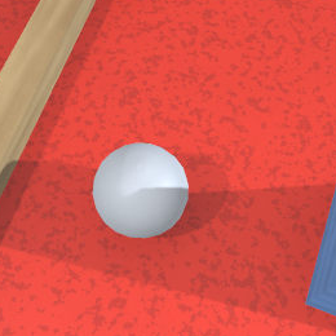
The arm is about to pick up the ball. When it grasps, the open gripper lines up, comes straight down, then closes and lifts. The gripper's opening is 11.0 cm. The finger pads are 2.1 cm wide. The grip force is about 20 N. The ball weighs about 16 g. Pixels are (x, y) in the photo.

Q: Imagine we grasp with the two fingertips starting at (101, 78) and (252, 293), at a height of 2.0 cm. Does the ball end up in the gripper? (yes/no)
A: yes
